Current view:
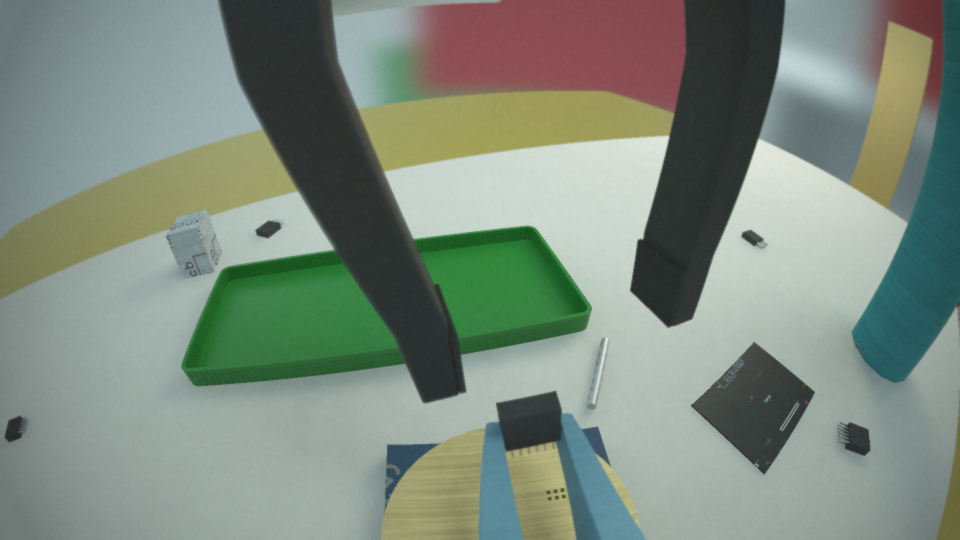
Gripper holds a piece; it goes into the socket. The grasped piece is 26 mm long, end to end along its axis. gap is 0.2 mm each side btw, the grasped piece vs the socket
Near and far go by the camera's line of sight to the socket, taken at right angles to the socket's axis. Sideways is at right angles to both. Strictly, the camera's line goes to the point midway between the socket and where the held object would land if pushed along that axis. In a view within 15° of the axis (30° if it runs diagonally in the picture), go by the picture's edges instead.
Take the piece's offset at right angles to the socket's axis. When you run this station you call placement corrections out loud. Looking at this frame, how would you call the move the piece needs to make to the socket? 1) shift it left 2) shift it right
2
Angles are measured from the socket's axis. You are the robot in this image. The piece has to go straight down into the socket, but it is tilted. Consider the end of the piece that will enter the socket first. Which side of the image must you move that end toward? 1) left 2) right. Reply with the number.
1
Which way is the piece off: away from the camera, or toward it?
away
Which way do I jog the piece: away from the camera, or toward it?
toward
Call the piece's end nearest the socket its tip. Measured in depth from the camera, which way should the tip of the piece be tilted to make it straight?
Toward the camera
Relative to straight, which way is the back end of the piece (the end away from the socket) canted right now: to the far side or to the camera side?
Camera side
